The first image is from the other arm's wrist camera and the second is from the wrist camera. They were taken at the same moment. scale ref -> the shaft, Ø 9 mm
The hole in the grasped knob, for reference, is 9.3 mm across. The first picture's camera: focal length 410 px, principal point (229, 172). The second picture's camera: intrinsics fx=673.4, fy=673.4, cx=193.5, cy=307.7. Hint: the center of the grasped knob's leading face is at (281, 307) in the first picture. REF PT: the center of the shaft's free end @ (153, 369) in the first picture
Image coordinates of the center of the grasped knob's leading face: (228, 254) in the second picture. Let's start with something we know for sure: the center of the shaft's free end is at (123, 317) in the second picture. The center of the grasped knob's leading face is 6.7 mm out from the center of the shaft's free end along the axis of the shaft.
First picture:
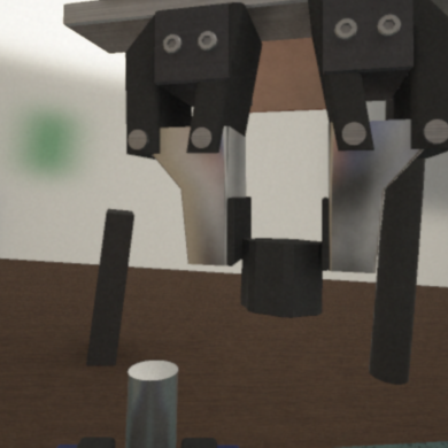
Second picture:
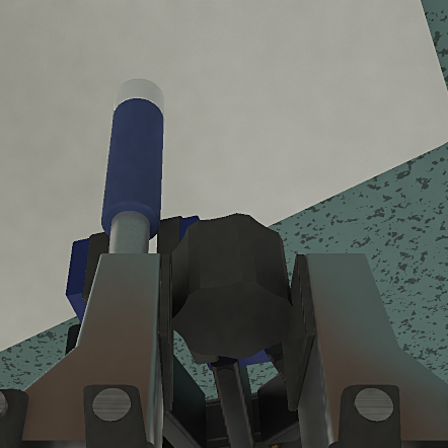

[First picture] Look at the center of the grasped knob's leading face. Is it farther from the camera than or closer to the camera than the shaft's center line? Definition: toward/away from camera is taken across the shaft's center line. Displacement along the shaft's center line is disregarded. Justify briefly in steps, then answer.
The first picture: leading end at (281, 307), shaft at (153, 369)
The second picture: leading end at (228, 254), shaft at (123, 317)
Let g be the gap along the axis, d the offset away from the first picture's camera, and s the offset to the right in the first picture
s ≈ 25.9 mm
In the first picture it looks 11.8 mm out along the axis: 0.93 g + 0.36 d - 0.06 s = 11.8
In the second picture it looks -12.1 mm out along the axis: 0.78 g - 0.58 d - 0.22 s = -12.1
Solving: g = 6.6 mm, d = 20.0 mm
Answer: farther

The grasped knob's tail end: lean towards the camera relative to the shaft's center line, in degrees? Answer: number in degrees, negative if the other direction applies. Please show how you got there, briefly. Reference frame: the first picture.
If it were straight, the grasped knob would be seen about 76° from end-on
It's seen about 78° from end-on
Its tail end leans 78 - 76 = 2° farther from the camera, so its leading end points closer to the camera
Answer: -2
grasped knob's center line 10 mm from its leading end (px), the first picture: (282, 263)
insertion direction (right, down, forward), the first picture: [-0.02, 1.00, -0.08]
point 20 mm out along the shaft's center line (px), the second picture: (117, 399)
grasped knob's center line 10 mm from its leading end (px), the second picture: (231, 297)
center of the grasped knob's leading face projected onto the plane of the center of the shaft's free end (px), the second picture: (226, 227)
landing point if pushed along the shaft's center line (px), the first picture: (281, 337)

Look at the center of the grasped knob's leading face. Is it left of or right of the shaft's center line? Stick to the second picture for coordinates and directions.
right
